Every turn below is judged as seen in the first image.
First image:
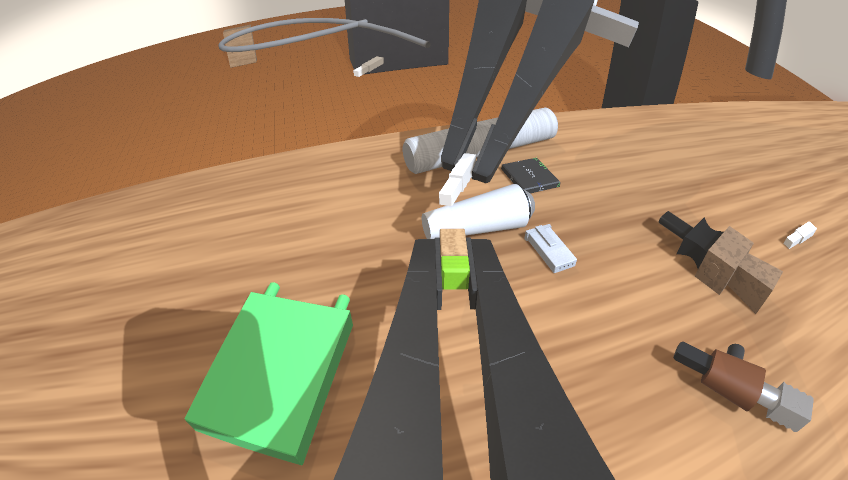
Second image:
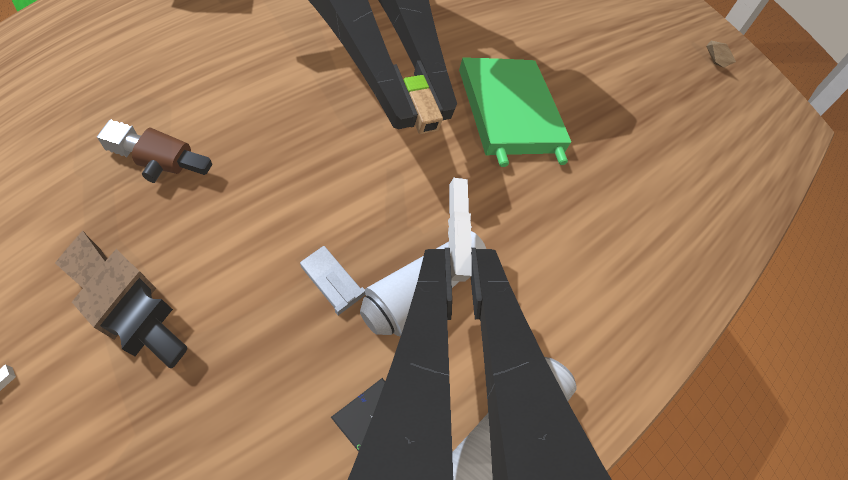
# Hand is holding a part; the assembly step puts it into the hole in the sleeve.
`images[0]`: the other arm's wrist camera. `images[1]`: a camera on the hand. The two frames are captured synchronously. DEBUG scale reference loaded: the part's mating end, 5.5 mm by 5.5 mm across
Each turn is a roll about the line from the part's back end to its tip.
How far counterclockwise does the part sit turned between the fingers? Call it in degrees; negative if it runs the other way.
15
